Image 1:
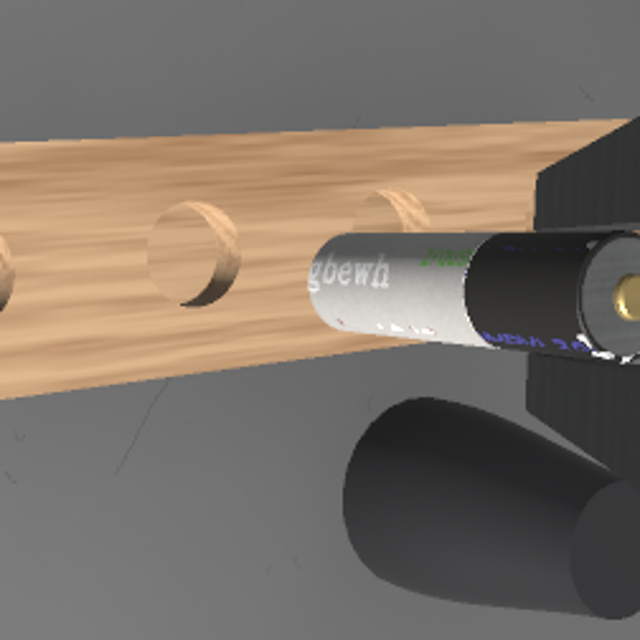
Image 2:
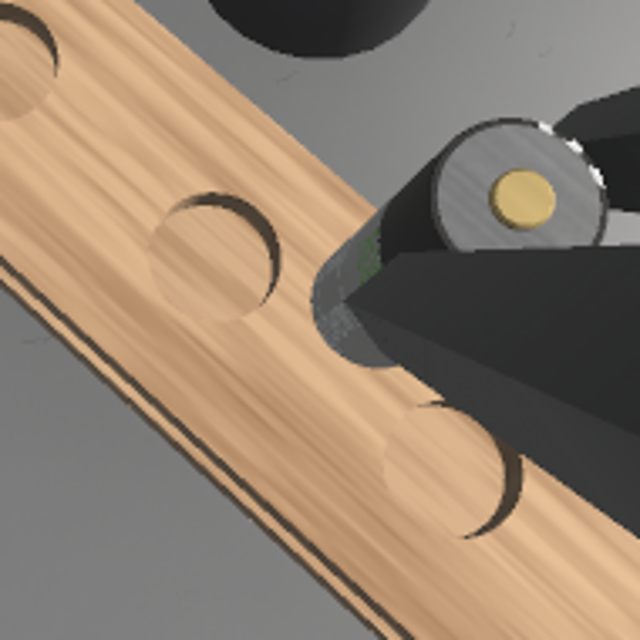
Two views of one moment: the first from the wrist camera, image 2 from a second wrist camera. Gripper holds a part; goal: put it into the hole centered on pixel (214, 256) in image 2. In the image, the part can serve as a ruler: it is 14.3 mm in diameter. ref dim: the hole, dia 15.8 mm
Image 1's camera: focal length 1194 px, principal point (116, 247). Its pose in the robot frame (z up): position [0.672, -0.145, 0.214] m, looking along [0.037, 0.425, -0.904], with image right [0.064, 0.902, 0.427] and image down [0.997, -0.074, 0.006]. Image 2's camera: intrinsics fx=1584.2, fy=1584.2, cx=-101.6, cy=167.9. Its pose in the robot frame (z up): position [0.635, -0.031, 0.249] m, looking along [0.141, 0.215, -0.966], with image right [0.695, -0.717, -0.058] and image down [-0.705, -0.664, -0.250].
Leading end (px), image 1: (347, 282)
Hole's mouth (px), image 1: (392, 236)
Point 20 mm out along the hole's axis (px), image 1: (480, 236)
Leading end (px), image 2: (375, 304)
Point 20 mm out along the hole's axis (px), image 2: (239, 220)
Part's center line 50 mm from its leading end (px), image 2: (518, 201)
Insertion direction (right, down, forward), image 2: [0.06, 0.25, 0.97]
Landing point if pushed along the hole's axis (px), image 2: (353, 320)
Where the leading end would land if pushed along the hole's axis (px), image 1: (306, 279)

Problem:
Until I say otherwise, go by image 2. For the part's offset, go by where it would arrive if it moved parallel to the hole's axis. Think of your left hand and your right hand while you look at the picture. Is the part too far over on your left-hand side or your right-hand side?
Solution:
It's too far over on the right-hand side.

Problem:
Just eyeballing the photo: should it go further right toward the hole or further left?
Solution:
It should go further left.

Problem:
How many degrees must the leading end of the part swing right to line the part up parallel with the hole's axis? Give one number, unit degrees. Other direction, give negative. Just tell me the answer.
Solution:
0

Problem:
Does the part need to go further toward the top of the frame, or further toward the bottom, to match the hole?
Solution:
Further toward the top

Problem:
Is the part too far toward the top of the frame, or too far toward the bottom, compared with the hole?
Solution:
Too far toward the bottom
